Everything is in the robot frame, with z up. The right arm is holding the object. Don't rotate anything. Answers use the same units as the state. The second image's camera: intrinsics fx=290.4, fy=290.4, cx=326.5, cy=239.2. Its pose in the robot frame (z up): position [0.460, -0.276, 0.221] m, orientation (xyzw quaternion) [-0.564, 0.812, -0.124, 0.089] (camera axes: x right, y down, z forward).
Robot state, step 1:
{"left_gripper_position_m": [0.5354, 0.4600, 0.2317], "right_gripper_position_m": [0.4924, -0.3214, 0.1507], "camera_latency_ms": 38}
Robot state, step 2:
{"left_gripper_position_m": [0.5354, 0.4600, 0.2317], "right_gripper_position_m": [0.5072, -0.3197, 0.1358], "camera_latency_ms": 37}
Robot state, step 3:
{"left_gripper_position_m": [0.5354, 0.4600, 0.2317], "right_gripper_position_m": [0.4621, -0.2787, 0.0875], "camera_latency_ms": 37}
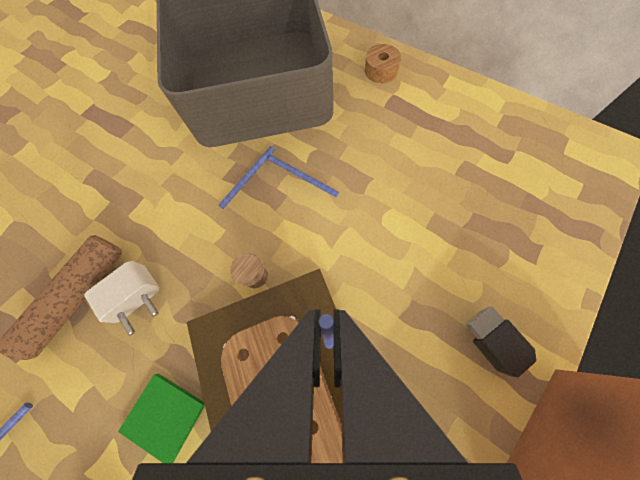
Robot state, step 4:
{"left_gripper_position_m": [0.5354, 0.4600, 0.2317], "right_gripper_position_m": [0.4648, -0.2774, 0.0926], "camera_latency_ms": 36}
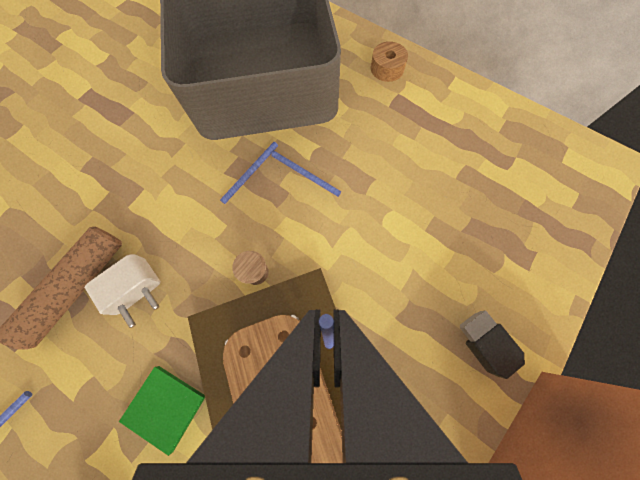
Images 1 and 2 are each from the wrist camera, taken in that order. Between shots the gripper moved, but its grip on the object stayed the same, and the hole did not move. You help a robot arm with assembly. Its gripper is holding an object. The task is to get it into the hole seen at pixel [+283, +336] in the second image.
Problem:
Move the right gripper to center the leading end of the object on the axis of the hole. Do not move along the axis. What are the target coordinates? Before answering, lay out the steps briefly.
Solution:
Now at [0.4648, -0.2774, 0.0926]
Move by [0.0134, 0.0248, 0.0000]
x: 0.4648 + 0.0134 = 0.4782
y: -0.2774 + 0.0248 = -0.2526
z: 0.0926 + 0.0000 = 0.0926
Answer: [0.4782, -0.2526, 0.0926]
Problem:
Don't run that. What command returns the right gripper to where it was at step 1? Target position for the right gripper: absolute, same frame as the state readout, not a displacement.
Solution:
[0.4924, -0.3214, 0.1507]
